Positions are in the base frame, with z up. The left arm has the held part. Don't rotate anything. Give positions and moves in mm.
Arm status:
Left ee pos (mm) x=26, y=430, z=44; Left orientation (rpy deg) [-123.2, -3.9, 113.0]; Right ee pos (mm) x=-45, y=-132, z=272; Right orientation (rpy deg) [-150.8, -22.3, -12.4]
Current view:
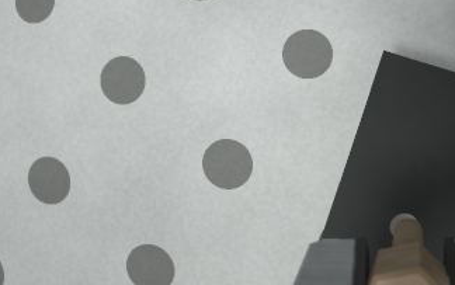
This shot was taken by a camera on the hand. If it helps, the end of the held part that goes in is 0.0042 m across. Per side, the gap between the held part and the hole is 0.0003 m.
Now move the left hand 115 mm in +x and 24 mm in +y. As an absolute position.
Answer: x=141, y=454, z=44
